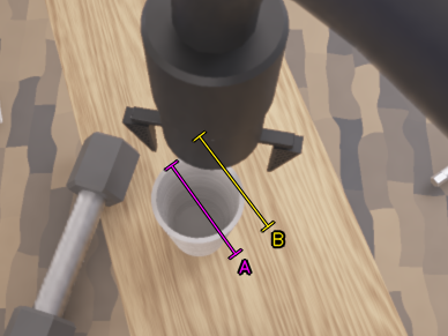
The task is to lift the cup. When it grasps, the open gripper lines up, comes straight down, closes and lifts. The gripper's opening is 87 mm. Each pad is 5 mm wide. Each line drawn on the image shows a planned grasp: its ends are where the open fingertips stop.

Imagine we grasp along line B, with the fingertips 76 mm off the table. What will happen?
It slips out as the fingers close.
